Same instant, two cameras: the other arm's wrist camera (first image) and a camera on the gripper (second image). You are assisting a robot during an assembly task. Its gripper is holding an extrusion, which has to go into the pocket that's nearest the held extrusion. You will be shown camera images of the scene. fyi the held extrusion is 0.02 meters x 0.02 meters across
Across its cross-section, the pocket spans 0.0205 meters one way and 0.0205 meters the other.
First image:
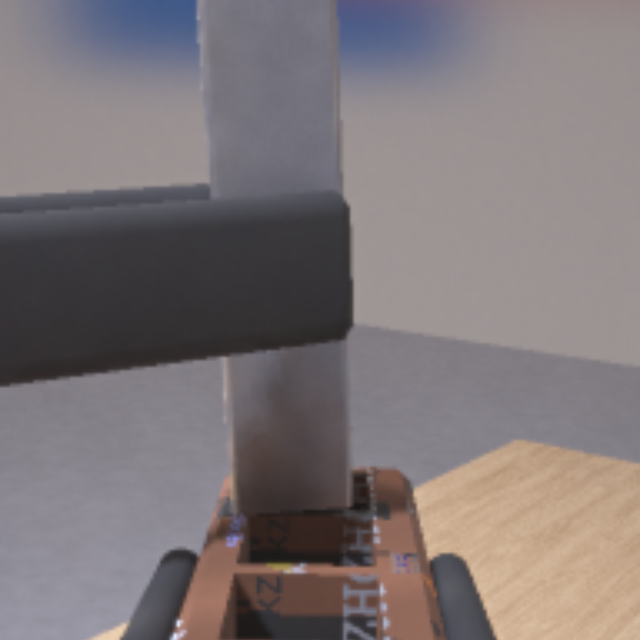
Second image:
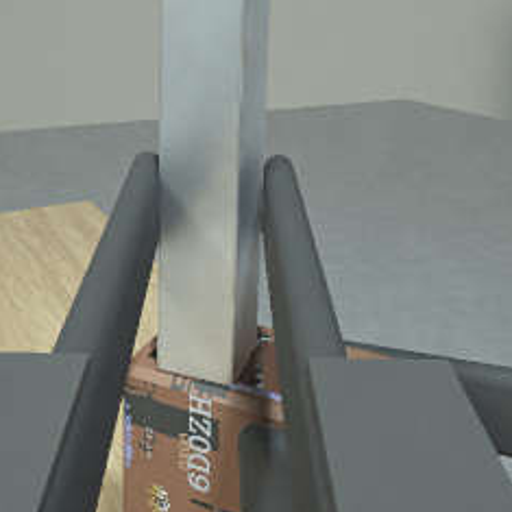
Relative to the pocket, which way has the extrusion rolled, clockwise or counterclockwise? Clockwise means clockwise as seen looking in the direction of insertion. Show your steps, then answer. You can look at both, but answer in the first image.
Across its tip, its midline runs from (231,493) to (347,485)
Matched to the pocket, that would run from (232,491) to (347,487)
So it's rolled about 6° counterclockwise
Answer: Counterclockwise
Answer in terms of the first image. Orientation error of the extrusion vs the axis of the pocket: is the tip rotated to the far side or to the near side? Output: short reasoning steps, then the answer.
If it were straight, the extrusion would be seen about 71° from end-on
It's seen about 69° from end-on
Its rear end leans 71 - 69 = 2° to the near side, so its tip points to the far side
Answer: Far side
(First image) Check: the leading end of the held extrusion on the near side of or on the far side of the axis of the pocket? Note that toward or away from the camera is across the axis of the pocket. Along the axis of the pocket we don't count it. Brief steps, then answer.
The first image: tip at (290,489), pocket at (312,488)
The second image: tip at (208,352), pocket at (201,346)
Let g be the gap along the axis, d the offset away from the first image's camera, and s the offset to the right in the first image
s ≈ -3.9 mm
In the first image it looks -0.2 mm out along the axis: 0.94 g + 0.33 d = -0.2
In the second image it looks 1.9 mm across the axis (right is positive): -0.91 d + 0.42 s = 1.9
Solving: g = 1.2 mm, d = -3.9 mm
Answer: Near side
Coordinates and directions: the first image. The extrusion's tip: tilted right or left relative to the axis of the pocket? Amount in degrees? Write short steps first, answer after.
Tip at (290,489)
50 mm back along its center line: (274,194)
If it were straight, that would be at (292,193)
The difference has a component of 17.5 px left
At about 6.3 px/mm, that's 17.5 / 6.3 = 2.8 mm
Its rear end leans asin(2.8 / 50) = 3° that way, so its tip points right
Answer: 3° right
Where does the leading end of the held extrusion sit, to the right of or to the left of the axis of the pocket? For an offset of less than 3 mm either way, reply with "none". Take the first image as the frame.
Left
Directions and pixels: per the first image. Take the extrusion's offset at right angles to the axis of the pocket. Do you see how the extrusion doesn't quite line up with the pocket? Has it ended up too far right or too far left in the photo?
It's ended up too far left.
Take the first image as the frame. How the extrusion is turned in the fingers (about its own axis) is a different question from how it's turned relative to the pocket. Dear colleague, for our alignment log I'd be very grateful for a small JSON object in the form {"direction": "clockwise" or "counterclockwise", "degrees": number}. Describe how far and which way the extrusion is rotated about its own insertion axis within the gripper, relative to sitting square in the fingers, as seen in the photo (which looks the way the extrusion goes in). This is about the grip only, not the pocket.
{"direction": "clockwise", "degrees": 19}
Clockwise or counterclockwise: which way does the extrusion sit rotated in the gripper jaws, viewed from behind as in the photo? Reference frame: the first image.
Clockwise
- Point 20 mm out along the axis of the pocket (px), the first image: (313,378)
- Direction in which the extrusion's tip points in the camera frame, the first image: [0.04, 0.96, 0.29]
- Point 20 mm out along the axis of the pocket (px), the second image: (202,272)
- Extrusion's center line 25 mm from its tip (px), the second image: (210,260)
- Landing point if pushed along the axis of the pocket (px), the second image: (208,357)
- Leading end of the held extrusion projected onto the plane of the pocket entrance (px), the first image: (289,496)
